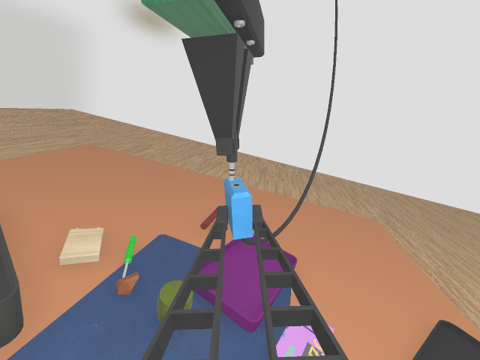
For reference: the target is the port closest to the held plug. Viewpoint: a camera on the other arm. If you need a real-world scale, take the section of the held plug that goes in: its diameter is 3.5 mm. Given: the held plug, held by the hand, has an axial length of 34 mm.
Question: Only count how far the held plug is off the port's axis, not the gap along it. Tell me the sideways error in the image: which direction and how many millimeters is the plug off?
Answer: Left, 3 mm
